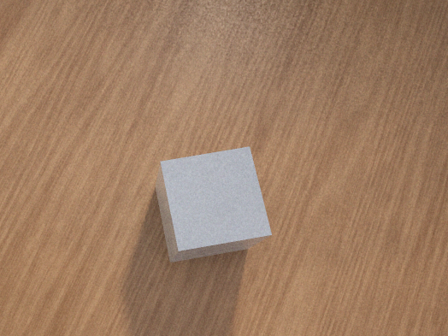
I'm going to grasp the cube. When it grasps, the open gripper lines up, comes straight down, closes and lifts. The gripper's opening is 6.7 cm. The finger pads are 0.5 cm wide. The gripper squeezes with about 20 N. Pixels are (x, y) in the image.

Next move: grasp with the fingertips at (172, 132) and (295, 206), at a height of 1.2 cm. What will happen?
It slips out as the fingers close.
